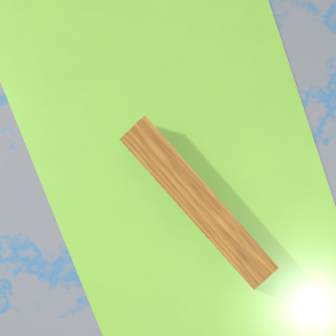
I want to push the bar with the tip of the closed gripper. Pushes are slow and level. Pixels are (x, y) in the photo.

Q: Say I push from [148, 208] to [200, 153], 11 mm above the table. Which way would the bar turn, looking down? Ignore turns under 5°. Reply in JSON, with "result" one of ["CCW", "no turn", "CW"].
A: {"result": "CW"}
